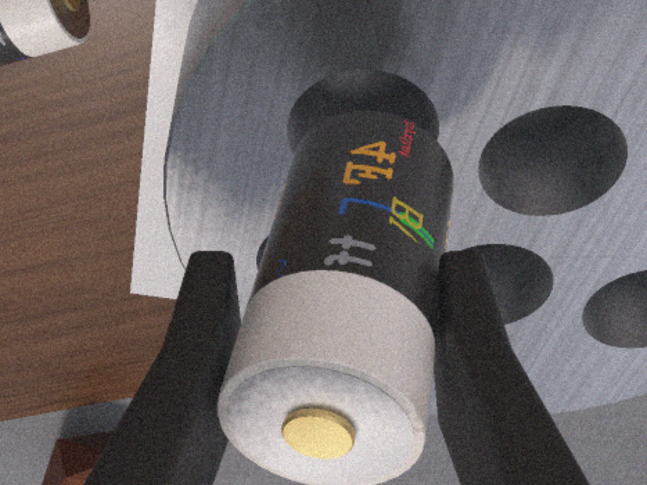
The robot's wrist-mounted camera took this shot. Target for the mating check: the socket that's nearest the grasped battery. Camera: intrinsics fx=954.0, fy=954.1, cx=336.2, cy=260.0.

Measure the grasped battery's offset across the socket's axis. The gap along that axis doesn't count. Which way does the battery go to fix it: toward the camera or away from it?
Away from the camera, 3.5 mm.
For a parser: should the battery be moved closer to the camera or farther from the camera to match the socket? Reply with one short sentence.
It should be moved farther from the camera.
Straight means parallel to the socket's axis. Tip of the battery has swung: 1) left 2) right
2
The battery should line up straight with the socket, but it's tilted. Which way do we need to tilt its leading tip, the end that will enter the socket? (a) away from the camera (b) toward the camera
b
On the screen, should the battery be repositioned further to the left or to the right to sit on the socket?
It should be repositioned further to the left.
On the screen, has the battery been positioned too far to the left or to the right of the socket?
It has been positioned too far to the right.
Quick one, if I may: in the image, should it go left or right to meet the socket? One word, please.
left
